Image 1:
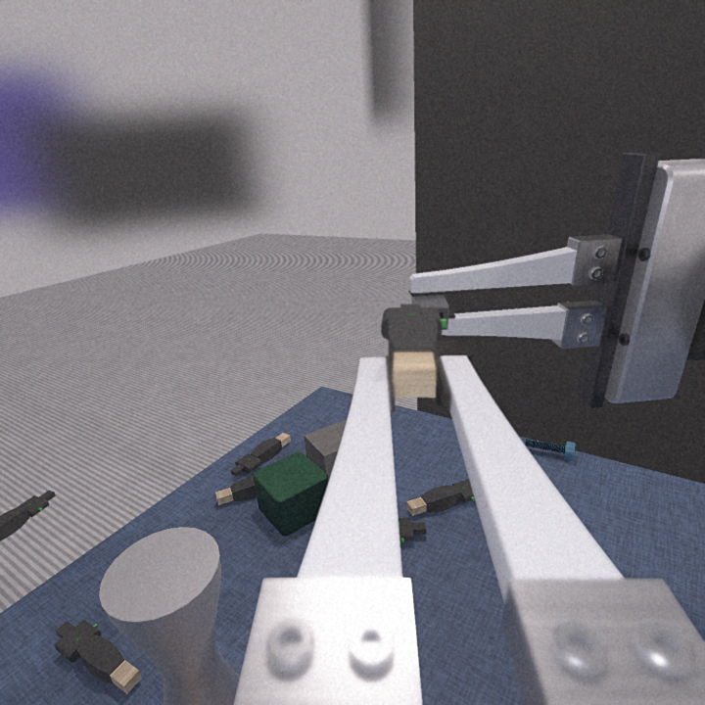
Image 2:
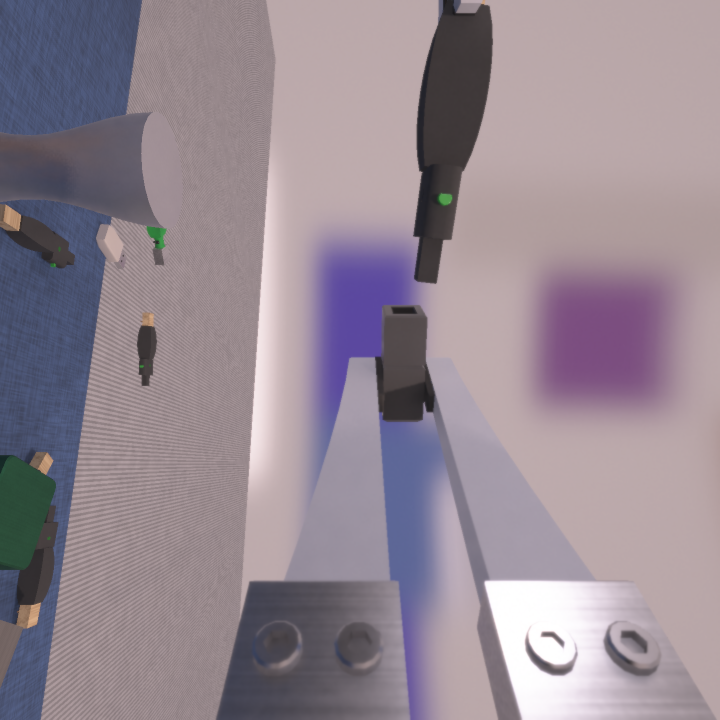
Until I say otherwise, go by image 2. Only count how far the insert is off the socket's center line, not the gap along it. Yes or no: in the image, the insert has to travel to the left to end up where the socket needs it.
Yes
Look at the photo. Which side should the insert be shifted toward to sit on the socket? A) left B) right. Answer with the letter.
A
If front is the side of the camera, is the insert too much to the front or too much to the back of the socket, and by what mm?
Too much to the back, 9 mm.
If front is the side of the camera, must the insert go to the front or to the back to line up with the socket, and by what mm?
To the front, 9 mm.
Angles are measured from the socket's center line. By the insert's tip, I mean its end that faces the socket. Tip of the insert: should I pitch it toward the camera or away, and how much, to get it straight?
Away, 4.7°
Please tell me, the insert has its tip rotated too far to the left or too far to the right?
Too far to the left.
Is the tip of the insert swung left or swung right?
It's swung left.
